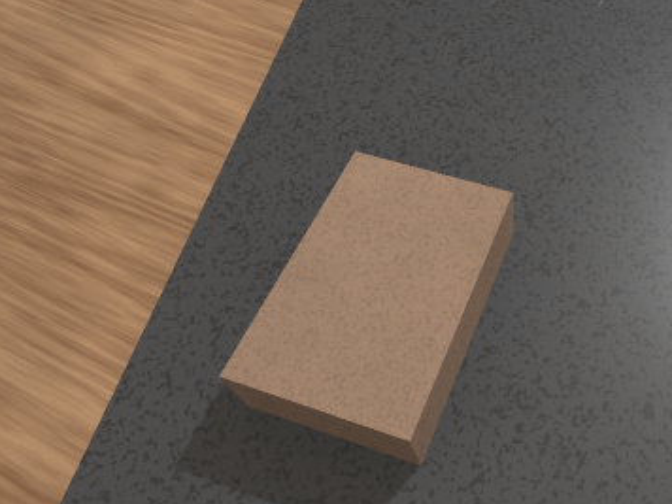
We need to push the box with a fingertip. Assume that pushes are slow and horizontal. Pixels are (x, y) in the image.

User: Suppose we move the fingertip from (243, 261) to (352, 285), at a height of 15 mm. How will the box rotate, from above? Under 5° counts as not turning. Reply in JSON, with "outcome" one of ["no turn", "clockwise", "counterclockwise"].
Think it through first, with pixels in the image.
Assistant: In the image, it goes mostly right.
The center of mass is at (385, 294).
The push's line passes through the center of mass.
Pushing right, through the center of mass, slides it with almost no turn.
Answer: {"outcome": "no turn"}
